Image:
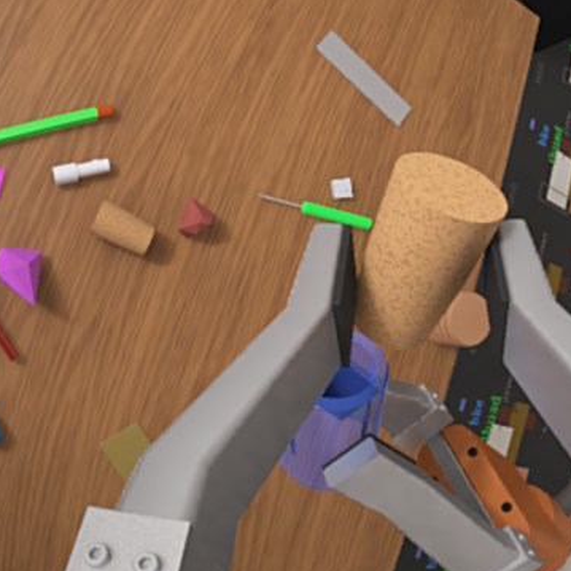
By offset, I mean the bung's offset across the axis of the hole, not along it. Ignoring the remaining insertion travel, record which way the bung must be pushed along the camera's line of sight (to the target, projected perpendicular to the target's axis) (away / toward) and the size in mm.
Away, 7 mm
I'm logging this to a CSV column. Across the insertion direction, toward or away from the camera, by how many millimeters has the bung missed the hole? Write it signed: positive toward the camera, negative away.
7
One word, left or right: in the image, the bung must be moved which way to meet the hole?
left
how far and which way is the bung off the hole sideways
14 mm right
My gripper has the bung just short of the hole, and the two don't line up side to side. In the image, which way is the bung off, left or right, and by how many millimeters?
Right, 14 mm
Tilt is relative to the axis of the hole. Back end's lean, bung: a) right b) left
a
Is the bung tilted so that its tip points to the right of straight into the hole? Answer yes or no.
no
